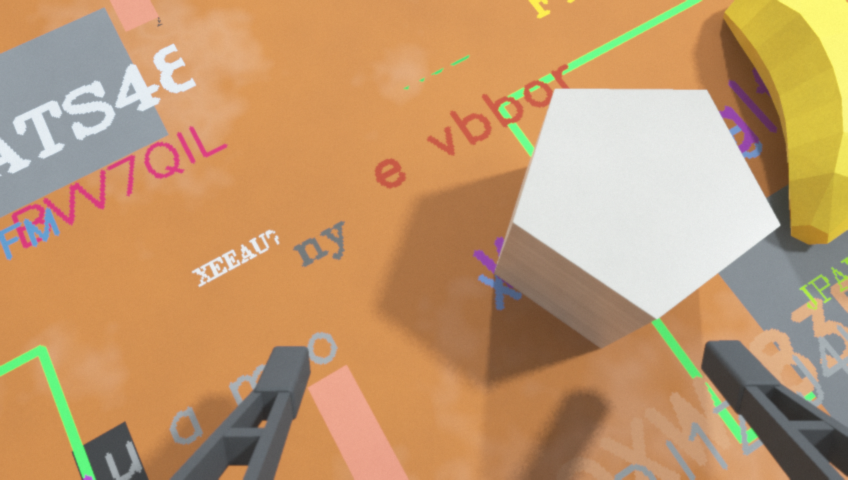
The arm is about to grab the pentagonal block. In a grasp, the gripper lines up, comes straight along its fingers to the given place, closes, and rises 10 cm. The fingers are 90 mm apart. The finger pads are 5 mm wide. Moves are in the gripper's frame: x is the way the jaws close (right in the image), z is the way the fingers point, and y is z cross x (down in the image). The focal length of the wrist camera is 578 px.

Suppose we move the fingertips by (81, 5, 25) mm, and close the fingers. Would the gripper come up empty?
Yes
